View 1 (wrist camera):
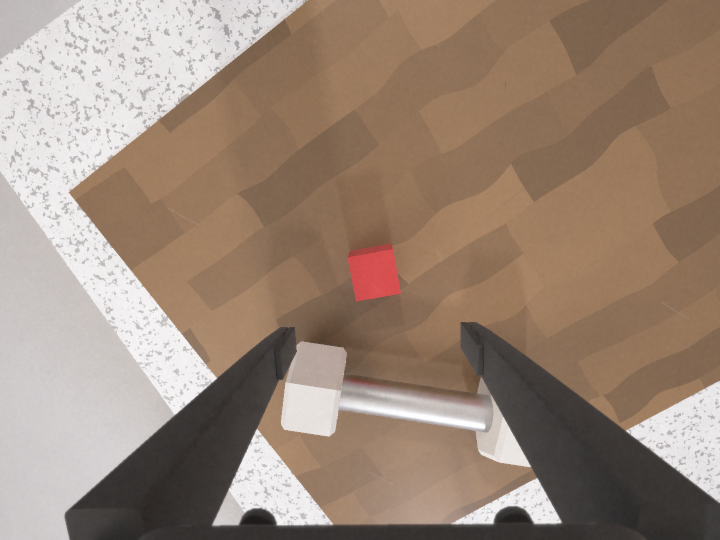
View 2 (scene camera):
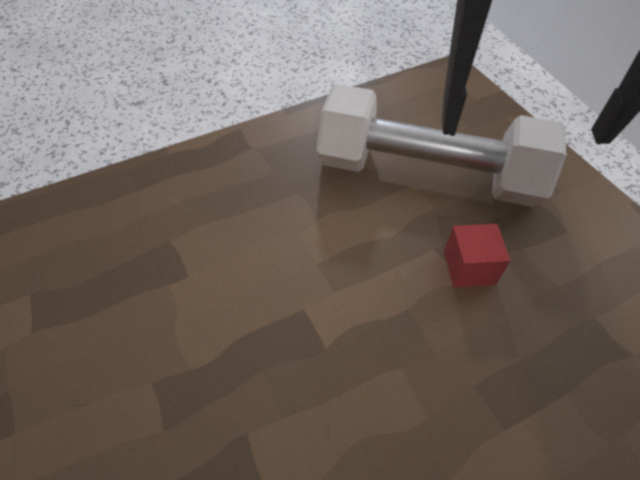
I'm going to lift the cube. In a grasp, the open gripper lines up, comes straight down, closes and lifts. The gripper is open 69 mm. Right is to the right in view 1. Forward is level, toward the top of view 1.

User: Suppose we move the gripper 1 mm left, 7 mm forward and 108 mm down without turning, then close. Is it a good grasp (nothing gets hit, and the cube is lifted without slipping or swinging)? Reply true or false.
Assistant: true

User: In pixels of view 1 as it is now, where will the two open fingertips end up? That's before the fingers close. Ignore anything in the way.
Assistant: [324, 272] and [423, 269]

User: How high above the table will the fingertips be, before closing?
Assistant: 4 mm
